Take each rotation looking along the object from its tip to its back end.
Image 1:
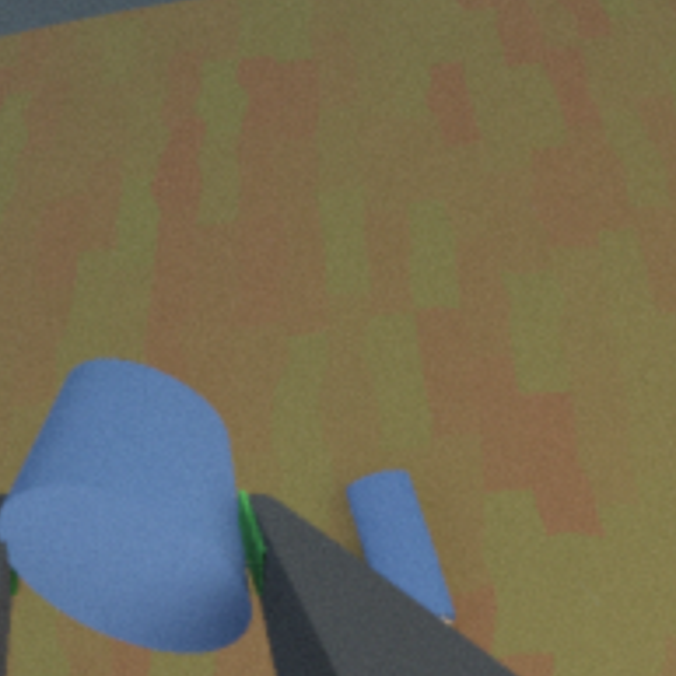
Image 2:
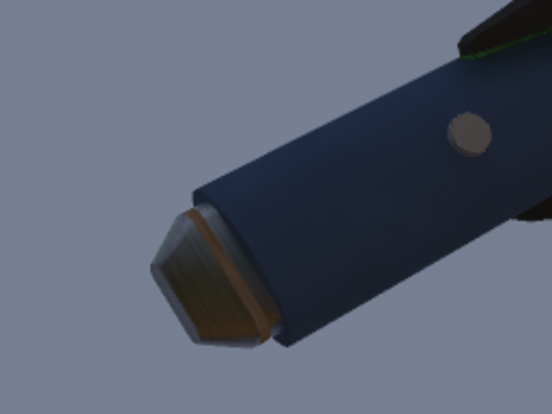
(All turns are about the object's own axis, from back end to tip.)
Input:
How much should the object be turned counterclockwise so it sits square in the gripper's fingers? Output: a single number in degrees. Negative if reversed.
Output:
-26
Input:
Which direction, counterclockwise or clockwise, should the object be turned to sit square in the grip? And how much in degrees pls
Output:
Clockwise, 26 degrees
